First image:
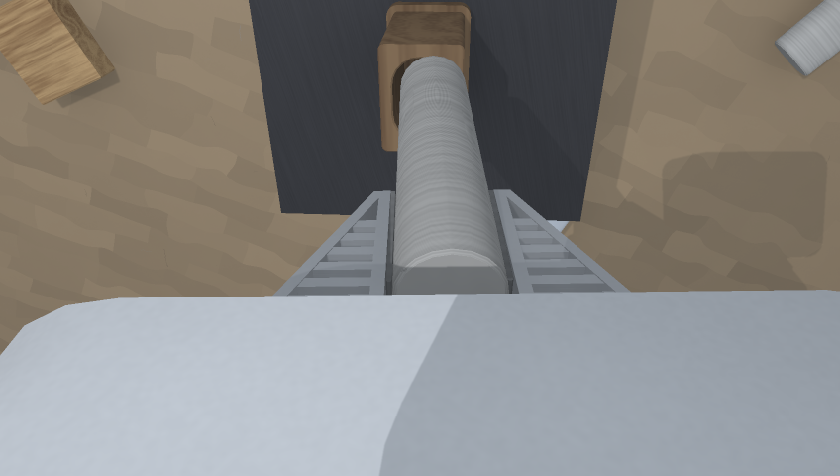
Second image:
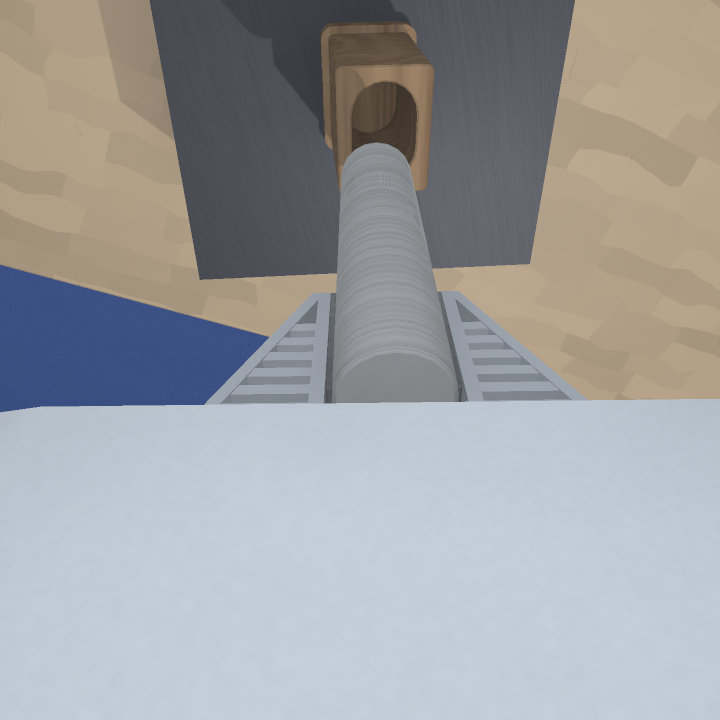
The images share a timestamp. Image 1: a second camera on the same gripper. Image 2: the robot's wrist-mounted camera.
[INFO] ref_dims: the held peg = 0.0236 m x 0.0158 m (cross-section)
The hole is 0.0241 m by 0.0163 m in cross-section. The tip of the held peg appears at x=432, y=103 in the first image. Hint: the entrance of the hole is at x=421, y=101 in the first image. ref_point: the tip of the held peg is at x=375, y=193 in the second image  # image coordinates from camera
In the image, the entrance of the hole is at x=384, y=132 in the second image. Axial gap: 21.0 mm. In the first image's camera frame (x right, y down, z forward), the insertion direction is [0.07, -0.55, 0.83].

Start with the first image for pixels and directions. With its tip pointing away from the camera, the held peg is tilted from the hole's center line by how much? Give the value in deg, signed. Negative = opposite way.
-0.9
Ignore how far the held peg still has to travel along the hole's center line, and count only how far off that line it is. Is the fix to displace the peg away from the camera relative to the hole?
Yes
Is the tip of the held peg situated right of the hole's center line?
Yes
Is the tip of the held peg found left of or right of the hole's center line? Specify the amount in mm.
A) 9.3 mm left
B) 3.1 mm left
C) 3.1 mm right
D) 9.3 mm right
C
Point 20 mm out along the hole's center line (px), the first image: x=416, y=128
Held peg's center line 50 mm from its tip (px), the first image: x=441, y=208
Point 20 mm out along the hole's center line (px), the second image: x=394, y=160
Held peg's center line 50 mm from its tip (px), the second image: x=384, y=305
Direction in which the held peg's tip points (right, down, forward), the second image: [-0.01, -0.57, 0.82]
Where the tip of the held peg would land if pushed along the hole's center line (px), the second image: x=367, y=161
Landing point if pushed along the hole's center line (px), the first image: x=436, y=76
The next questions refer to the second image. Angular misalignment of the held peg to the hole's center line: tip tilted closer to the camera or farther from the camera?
Farther
